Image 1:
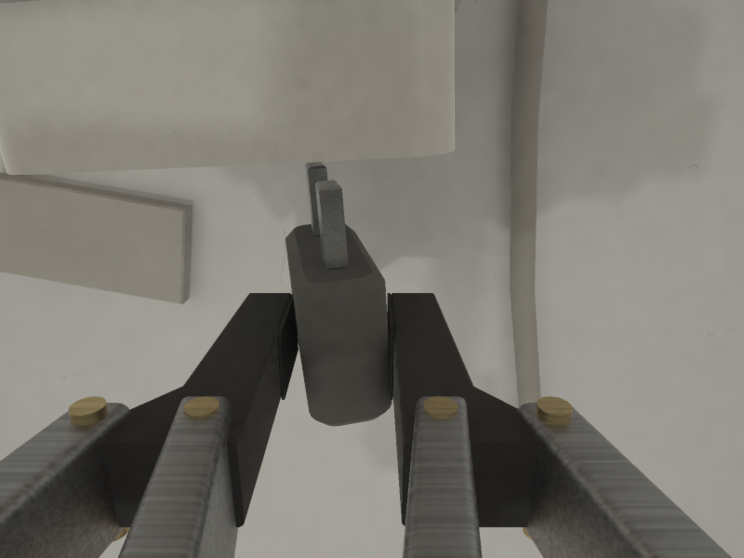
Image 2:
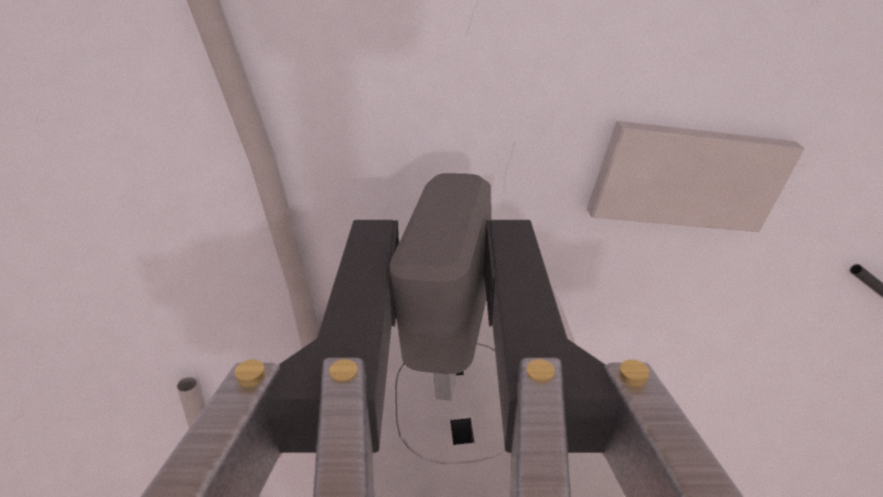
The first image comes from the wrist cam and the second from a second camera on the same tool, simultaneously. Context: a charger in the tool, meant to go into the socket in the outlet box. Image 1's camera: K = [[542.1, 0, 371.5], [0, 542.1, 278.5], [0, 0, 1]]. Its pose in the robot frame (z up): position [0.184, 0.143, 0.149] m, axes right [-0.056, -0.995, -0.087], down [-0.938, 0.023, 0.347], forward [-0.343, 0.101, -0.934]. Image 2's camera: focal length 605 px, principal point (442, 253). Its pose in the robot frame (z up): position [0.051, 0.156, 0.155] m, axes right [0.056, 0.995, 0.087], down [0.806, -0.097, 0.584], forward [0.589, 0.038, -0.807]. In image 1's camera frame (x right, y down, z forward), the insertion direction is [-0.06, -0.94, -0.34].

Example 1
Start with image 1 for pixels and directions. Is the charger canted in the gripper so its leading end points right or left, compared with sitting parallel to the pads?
Left
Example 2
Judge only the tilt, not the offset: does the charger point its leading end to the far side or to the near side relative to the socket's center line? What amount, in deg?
1 degree to the near side
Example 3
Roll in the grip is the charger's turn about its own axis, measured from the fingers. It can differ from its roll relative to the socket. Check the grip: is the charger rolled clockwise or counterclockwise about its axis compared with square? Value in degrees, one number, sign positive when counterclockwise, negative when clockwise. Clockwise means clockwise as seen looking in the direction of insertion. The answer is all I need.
-11
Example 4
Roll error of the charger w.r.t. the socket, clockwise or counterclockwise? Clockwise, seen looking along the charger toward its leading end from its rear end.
Clockwise
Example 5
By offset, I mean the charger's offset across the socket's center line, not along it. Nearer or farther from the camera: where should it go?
nearer
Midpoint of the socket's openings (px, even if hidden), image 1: (312, 135)
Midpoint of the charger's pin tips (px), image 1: (321, 172)
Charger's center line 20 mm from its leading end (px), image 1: (330, 269)
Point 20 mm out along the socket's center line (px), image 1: (322, 243)
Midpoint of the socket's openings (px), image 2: (457, 396)
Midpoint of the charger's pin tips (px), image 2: (454, 360)
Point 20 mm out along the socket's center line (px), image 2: (453, 341)
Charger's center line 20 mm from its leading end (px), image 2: (450, 301)
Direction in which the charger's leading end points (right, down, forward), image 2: [0.06, 0.82, 0.57]
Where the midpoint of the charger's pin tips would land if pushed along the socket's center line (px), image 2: (455, 379)
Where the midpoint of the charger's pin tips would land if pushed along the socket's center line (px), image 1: (317, 132)
